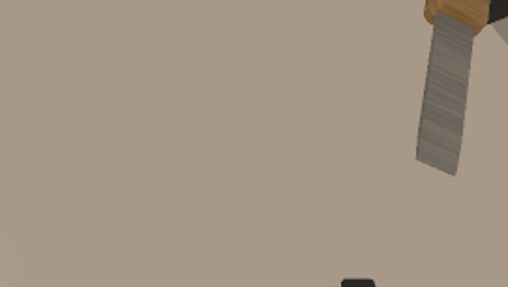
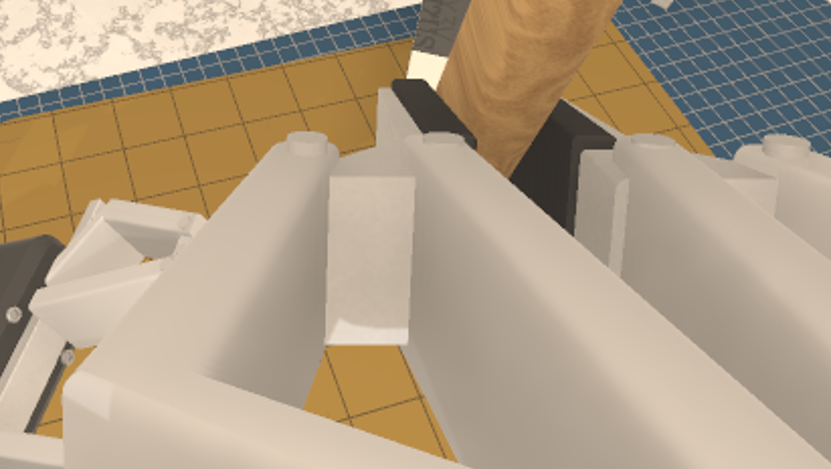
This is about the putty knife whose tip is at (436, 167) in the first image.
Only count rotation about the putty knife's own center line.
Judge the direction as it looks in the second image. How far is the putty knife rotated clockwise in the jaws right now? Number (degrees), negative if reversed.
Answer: -5
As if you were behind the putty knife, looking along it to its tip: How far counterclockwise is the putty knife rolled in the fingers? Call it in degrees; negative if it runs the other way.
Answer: +5
